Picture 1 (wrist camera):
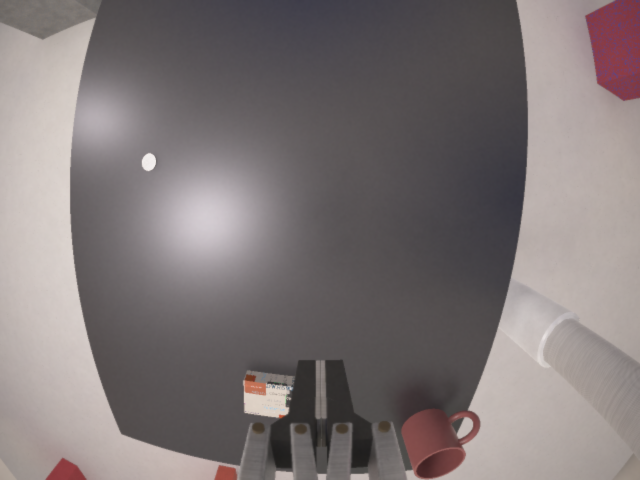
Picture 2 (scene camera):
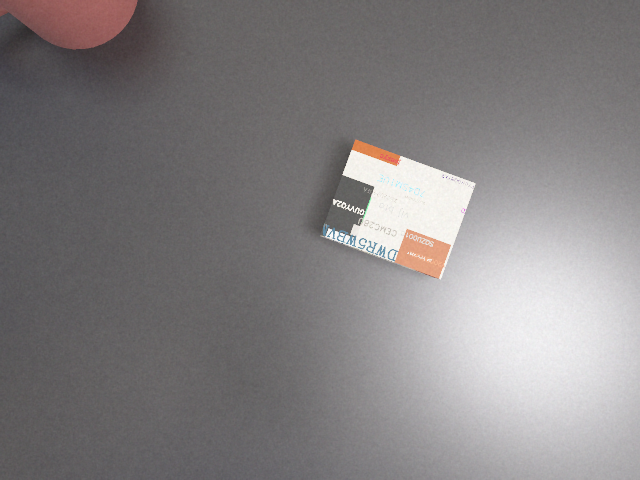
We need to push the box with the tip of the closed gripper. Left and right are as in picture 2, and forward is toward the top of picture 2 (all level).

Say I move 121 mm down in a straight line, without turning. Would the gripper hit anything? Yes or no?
No
